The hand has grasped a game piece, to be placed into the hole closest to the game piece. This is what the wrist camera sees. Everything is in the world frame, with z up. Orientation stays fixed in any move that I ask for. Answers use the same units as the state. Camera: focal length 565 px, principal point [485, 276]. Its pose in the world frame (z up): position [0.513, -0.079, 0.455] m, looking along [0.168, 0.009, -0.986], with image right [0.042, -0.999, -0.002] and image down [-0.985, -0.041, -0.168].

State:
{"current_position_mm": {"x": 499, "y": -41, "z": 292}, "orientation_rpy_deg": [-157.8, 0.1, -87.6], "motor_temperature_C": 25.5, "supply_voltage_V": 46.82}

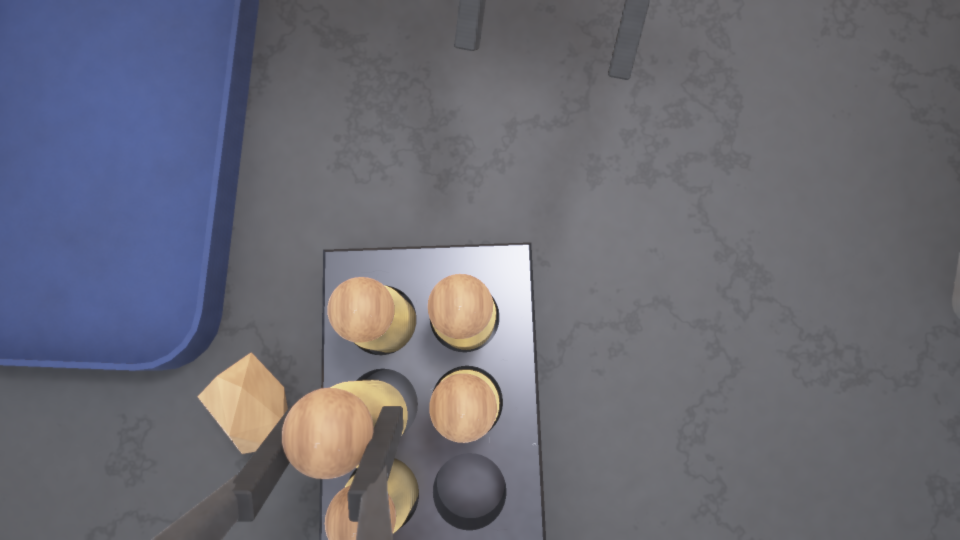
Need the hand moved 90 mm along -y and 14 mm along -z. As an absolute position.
{"x": 499, "y": -131, "z": 278}
